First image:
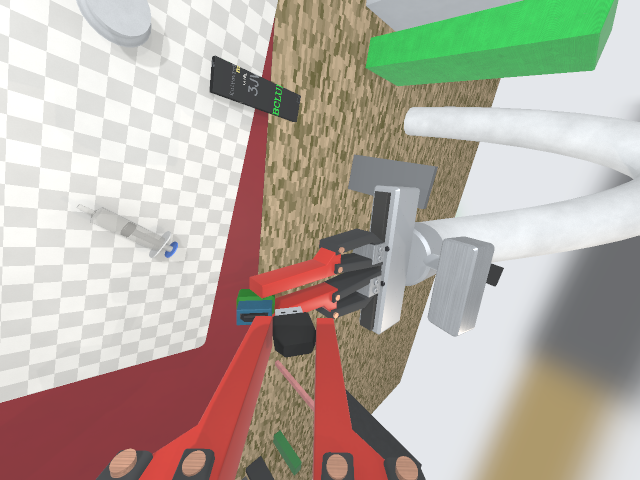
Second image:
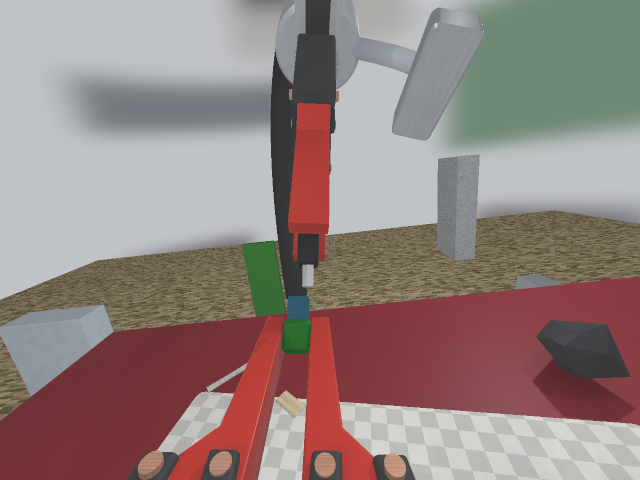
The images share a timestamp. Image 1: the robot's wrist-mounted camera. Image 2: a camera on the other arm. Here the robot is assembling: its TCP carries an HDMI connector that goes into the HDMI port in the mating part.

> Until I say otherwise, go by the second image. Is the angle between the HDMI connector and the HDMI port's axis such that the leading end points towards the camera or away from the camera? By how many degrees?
6° away

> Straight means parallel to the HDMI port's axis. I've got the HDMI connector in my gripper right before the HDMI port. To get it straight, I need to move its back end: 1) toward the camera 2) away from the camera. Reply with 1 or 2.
2

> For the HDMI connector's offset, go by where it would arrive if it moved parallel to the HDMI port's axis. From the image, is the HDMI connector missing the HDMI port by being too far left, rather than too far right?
No

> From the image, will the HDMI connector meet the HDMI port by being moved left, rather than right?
Yes

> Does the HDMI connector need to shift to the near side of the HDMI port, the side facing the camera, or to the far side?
far

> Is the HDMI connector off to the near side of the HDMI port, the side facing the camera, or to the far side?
near

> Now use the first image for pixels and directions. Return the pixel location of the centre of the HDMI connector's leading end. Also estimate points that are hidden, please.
(287, 311)

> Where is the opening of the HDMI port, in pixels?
(254, 317)

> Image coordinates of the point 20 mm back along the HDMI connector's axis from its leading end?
(294, 334)

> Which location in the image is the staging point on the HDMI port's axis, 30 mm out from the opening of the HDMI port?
(248, 357)

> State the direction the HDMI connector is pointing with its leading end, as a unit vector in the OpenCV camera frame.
[-0.27, -0.25, 0.93]

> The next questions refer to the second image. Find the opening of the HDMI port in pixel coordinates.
(299, 297)

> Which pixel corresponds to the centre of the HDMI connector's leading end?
(307, 287)

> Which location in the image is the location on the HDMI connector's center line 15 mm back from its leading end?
(308, 252)

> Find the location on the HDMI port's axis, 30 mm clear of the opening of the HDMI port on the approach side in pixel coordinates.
(301, 239)

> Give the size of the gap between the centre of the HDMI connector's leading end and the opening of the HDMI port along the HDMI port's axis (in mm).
3

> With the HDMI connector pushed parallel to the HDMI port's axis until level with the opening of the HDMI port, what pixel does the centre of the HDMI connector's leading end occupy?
(307, 294)

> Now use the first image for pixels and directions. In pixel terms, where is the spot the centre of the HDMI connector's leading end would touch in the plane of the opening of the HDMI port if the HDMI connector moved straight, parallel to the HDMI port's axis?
(287, 308)

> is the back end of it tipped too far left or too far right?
right

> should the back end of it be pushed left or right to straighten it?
left
